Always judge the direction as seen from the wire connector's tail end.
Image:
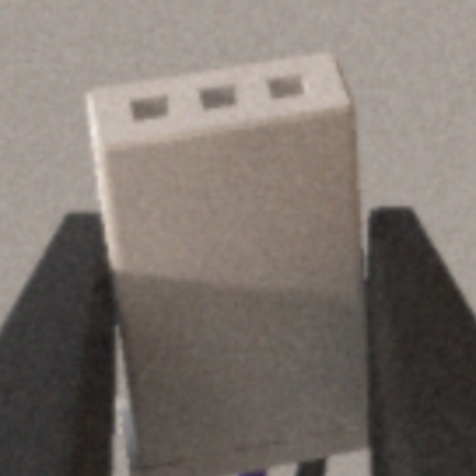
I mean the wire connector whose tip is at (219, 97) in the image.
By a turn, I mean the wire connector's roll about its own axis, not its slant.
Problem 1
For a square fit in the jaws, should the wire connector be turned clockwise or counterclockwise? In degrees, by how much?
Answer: counterclockwise, 9°
